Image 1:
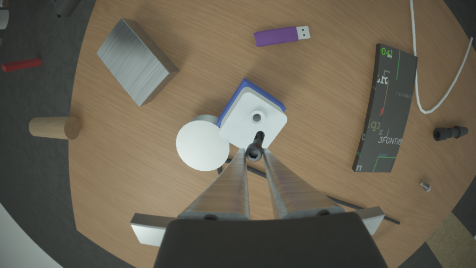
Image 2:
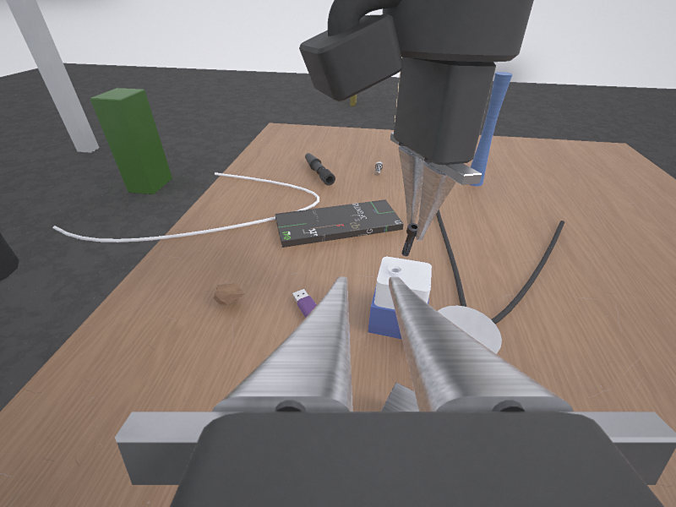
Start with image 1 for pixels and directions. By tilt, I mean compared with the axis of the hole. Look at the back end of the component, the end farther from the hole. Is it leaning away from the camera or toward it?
Toward it
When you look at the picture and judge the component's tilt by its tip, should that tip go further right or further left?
The tip should go further left.
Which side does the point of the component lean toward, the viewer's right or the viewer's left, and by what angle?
The viewer's right, 13°
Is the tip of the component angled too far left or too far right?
Too far right
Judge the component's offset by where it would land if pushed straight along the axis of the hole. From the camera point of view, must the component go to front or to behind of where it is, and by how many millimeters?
To front, 7.4 mm
